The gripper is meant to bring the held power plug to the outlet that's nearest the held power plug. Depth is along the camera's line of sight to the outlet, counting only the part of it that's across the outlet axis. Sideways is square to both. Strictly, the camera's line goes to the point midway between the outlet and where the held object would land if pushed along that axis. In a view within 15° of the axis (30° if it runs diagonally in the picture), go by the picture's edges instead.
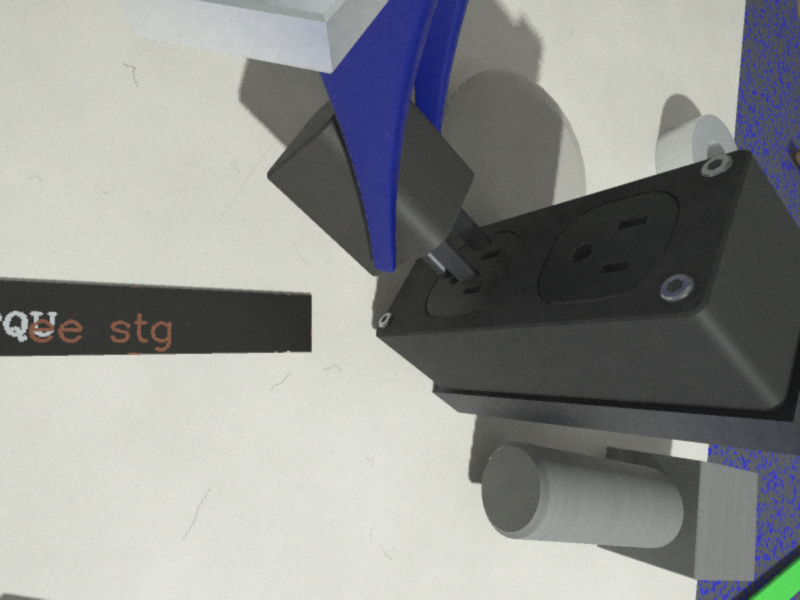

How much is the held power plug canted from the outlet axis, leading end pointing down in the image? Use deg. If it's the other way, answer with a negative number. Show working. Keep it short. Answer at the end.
Leading end at (464, 267)
50 mm back along its center line: (338, 137)
If it were straight, that would be at (332, 144)
The difference has a component of 9.0 px up in the image
At about 4.04 px/mm, that's 9.0 / 4.04 = 2.2 mm
Its back end leans asin(2.2 / 50) = 3° that way, so its leading end points down in the image
Final answer: 3
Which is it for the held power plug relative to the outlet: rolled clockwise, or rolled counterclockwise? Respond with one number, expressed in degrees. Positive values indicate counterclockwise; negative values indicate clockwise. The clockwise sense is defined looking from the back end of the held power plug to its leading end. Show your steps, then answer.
Across its leading end, its midline runs from (443, 275) to (485, 259)
Matched to the outlet, that would run from (446, 271) to (483, 264)
So it's rolled about 13° counterclockwise
Final answer: 13
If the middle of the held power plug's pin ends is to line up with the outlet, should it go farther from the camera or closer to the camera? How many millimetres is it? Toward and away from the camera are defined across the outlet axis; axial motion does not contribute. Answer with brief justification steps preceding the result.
Leading end at (464, 267), outlet at (469, 273)
Gap along the axis ≈ 4.3 mm
Pushed straight in, it lands at (473, 277)
Its miss has a component of 5.2 px closer to the camera
Scale that way ≈ 1.57 px/mm
Offset = 5.2 / 1.57 = 3.3 mm
Final answer: 3.3 mm farther
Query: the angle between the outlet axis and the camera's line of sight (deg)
63
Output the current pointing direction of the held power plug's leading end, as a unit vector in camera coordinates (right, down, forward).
[0.67, 0.62, 0.40]
